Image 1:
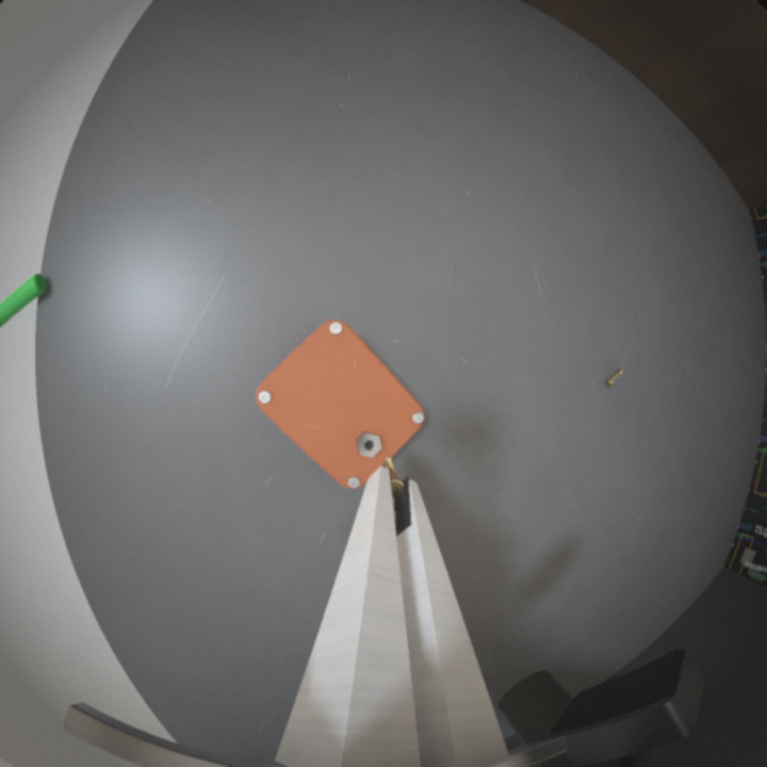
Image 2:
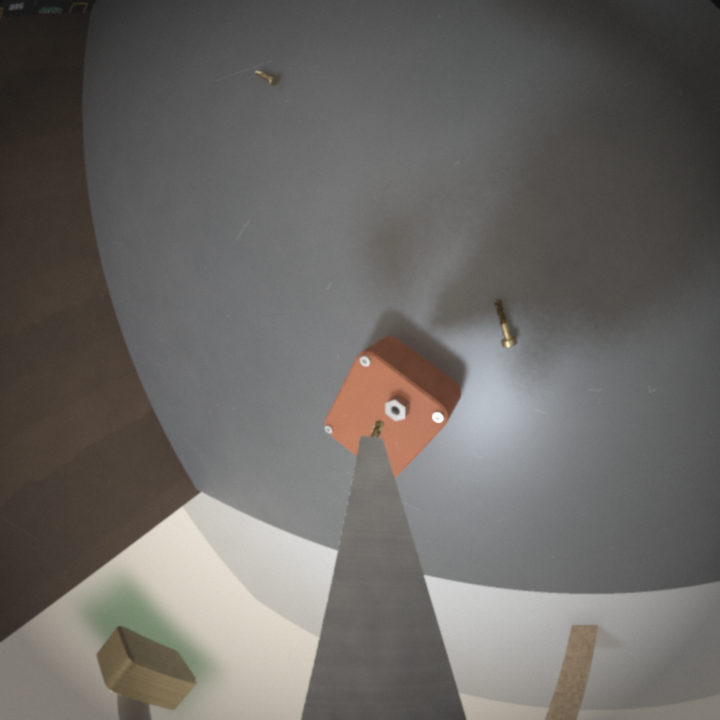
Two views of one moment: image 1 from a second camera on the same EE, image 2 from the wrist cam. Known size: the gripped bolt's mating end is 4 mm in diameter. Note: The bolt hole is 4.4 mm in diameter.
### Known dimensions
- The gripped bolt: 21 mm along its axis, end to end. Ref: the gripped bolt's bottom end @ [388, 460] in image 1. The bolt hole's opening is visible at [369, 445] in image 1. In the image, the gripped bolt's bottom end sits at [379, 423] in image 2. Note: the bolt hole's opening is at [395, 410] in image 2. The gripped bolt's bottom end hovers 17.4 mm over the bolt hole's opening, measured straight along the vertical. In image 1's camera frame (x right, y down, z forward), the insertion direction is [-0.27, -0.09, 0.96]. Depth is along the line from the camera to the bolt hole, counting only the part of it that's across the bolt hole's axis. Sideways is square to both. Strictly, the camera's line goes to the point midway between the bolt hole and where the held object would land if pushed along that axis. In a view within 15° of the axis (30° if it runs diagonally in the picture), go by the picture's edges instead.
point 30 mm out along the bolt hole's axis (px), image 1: [388, 465]
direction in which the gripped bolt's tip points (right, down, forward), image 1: [-0.07, -0.28, 0.96]
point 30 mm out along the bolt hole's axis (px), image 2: [362, 447]
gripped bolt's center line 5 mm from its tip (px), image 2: [376, 431]
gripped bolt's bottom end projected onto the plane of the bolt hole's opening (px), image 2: [397, 403]
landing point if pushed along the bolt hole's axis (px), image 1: [377, 449]

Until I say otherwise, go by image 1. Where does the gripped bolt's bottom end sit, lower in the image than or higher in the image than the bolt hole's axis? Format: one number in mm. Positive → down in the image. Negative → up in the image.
2.4

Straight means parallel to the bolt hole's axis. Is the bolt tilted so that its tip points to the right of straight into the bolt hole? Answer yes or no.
yes

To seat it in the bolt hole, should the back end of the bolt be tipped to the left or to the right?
right

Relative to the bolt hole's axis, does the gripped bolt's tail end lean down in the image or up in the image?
down

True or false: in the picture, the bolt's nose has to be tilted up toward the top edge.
False
